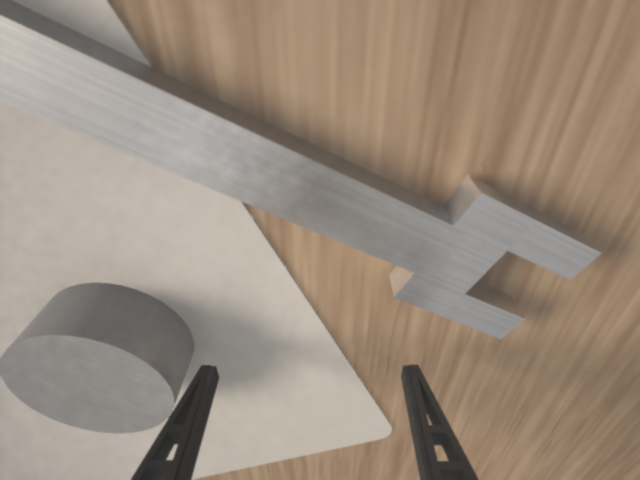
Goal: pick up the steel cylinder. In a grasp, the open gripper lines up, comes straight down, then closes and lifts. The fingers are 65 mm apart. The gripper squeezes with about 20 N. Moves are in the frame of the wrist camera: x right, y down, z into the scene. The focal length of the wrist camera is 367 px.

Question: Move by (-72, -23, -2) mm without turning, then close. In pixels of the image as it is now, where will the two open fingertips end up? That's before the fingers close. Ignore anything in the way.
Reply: (12, 308) and (195, 306)

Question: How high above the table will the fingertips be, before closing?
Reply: 7 mm

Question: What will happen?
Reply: It slips out as the fingers close.
